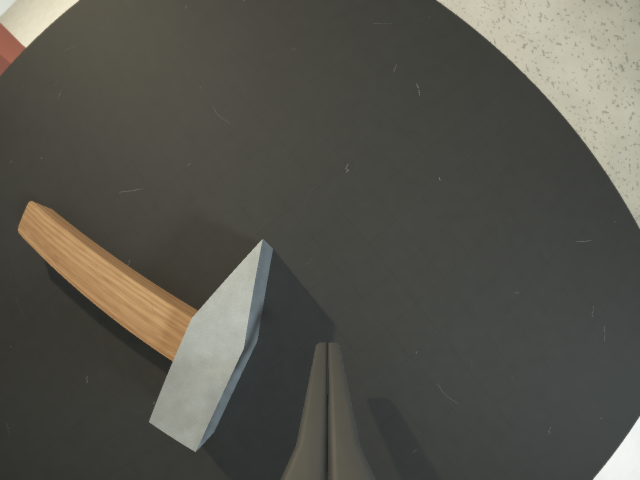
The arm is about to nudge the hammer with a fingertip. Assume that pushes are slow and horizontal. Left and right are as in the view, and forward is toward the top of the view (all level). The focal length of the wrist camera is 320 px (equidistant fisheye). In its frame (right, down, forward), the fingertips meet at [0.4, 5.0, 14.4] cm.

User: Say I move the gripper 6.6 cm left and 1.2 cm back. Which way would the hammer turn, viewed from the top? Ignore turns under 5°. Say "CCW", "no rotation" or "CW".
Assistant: no rotation

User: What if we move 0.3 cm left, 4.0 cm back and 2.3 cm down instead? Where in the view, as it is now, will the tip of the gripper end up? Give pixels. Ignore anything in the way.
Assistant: [322, 408]
